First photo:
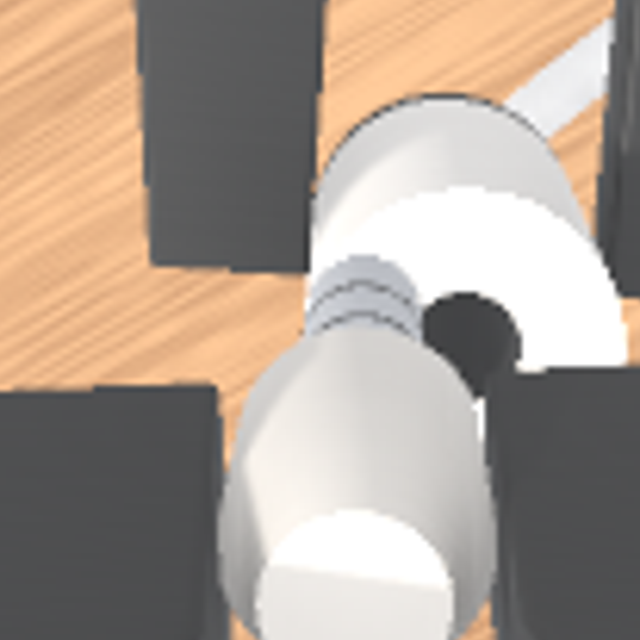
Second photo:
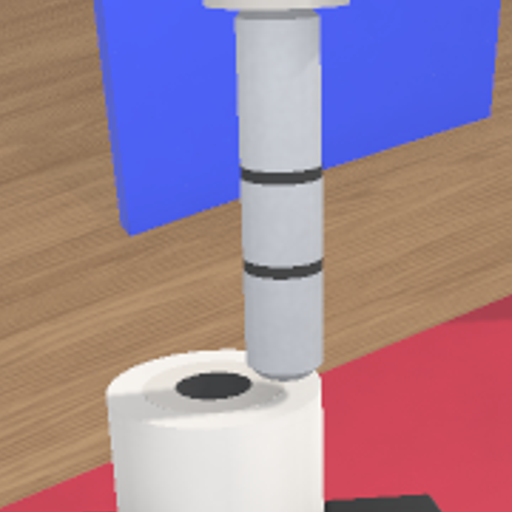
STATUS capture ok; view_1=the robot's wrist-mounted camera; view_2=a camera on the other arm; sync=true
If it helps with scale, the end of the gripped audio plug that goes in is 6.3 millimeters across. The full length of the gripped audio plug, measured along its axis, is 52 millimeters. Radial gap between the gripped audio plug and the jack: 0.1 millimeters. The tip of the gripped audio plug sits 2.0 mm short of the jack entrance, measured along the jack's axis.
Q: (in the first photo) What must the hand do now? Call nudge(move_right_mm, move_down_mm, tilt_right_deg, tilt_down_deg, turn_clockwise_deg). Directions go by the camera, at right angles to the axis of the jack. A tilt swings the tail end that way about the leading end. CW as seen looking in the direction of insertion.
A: nudge(5.7, 2.9, 1, 2, 0)

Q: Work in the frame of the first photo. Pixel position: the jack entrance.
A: (464, 348)

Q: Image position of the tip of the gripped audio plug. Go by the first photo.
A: (364, 307)

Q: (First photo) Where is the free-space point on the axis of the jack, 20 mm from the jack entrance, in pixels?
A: (481, 454)

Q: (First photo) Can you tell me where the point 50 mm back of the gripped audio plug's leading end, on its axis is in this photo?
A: (355, 589)

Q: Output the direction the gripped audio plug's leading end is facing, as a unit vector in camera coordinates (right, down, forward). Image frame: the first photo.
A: [0.01, -0.20, 0.98]

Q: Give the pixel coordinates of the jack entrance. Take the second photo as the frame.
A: (213, 385)

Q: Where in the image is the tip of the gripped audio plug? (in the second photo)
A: (284, 370)

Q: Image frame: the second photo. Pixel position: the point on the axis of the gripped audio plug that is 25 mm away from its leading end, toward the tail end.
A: (278, 68)

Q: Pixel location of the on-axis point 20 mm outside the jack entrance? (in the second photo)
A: (200, 153)

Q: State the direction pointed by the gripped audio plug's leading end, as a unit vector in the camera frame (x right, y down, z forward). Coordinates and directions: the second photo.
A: [0.04, 0.90, 0.44]

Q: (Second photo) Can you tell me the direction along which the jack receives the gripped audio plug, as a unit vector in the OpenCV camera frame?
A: [0.05, 0.91, 0.41]

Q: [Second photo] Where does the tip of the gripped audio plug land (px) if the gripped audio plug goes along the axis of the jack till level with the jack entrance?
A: (285, 392)

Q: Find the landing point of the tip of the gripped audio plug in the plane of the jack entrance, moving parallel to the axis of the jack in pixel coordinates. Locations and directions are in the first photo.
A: (363, 298)
